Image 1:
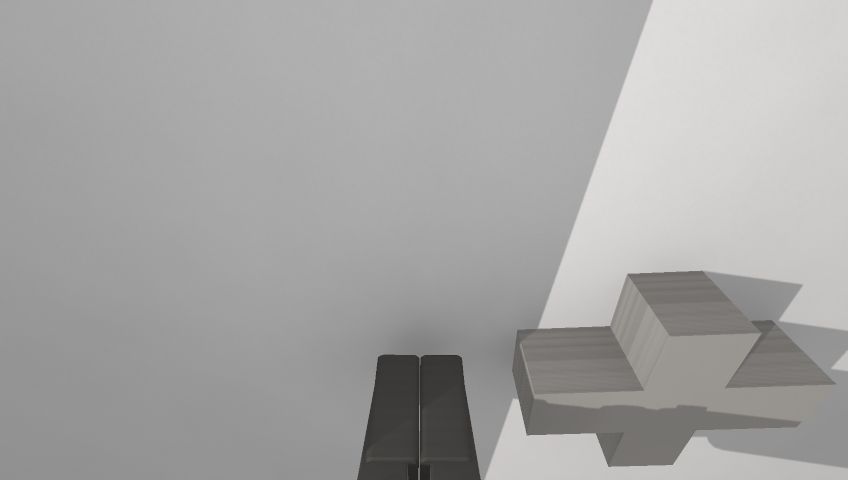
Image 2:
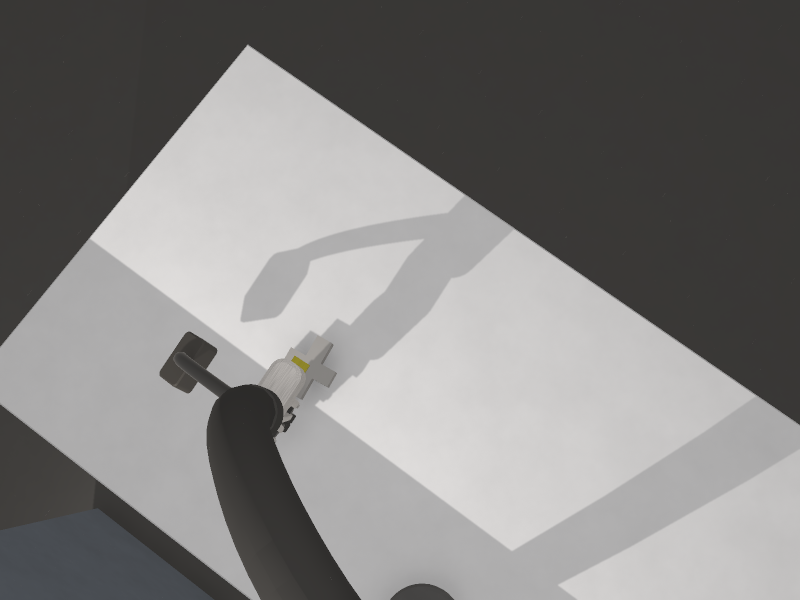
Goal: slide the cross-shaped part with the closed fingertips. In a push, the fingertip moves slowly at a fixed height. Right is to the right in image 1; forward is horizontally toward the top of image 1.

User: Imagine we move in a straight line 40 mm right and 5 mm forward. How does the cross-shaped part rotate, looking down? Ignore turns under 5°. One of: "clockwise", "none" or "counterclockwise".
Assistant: none
